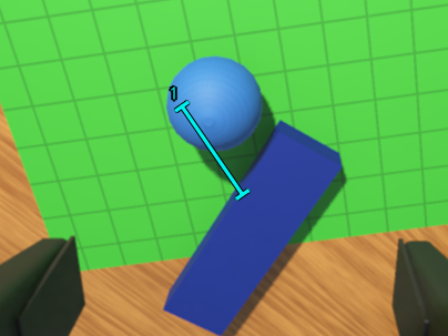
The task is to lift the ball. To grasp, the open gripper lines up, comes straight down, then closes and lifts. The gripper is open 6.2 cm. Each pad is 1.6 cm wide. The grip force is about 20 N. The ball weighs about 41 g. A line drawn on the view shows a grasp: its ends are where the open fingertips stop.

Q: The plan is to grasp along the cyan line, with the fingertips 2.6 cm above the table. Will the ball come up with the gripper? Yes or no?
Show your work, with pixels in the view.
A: Open fingertips: (181, 106) and (242, 194)
Way in: a finger hits the ball at (186, 113).
Answer: No
